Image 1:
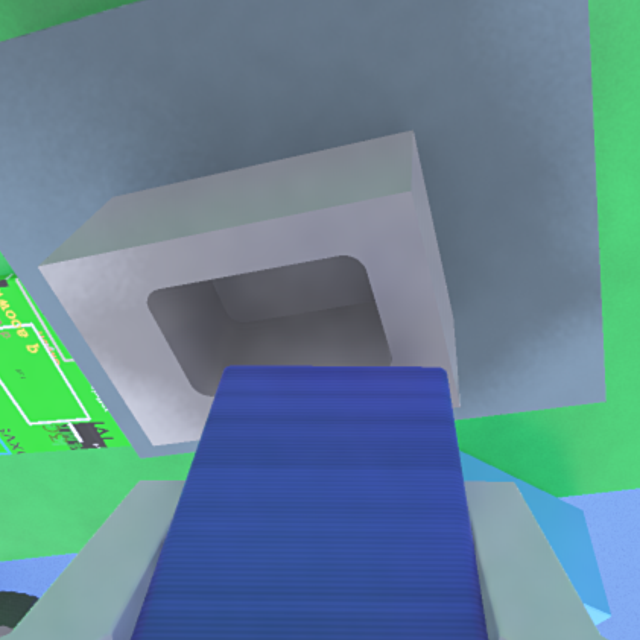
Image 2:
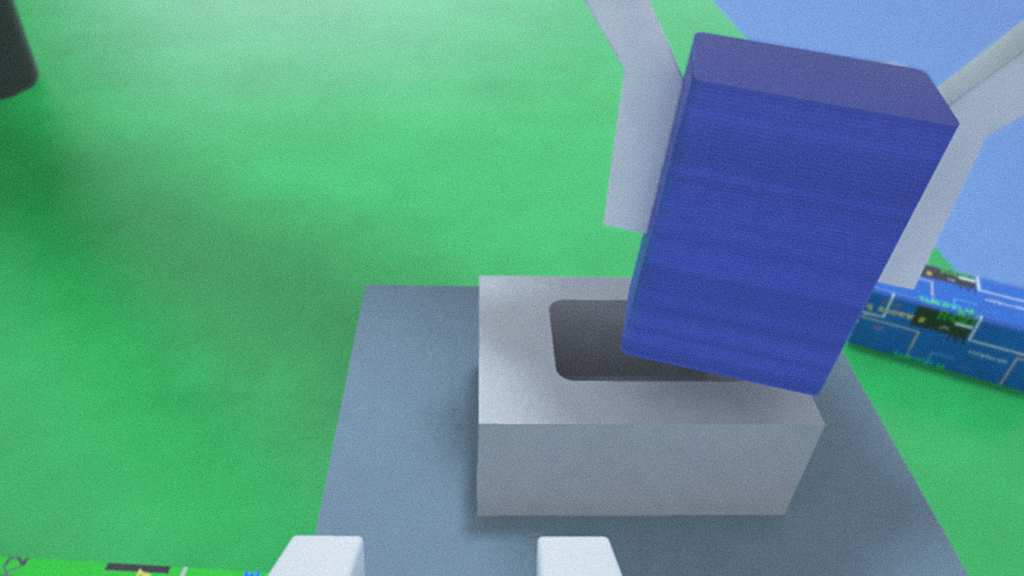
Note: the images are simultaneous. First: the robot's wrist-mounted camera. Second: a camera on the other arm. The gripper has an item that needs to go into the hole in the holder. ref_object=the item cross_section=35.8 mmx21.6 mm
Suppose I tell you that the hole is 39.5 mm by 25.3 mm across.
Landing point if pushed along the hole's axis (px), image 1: [344, 372]
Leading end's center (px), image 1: [336, 415]
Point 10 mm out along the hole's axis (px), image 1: [258, 370]
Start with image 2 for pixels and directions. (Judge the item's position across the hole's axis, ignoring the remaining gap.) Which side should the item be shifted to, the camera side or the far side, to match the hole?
The far side, 7.0 mm.
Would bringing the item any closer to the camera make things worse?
Yes
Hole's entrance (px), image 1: [271, 332]
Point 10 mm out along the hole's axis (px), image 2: [653, 301]
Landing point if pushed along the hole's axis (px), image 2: [706, 377]
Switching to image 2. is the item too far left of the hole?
no
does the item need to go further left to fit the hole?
yes
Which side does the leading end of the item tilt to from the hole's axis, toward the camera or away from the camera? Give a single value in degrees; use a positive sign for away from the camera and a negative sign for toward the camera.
-1
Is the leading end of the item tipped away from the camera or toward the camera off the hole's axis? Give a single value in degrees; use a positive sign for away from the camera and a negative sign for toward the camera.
-1
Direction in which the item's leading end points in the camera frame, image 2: [-0.10, 0.78, 0.62]
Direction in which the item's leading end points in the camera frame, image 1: [0.01, -0.53, 0.85]
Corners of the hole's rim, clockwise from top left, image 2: [547, 299], [722, 301], [755, 381], [556, 380]
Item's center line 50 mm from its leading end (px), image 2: [812, 84]
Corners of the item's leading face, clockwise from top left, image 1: [221, 365], [448, 366], [439, 460], [238, 458]
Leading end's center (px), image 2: [718, 336]
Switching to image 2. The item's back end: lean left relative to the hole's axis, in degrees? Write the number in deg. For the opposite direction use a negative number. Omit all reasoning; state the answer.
-3
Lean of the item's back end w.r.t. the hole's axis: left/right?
Right
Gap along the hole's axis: 10.8 mm
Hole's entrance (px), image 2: [645, 338]
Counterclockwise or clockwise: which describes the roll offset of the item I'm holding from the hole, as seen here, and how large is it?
Clockwise, 14°.
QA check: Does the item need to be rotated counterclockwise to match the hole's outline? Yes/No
Yes
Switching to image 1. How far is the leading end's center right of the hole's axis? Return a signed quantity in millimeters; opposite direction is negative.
14.4
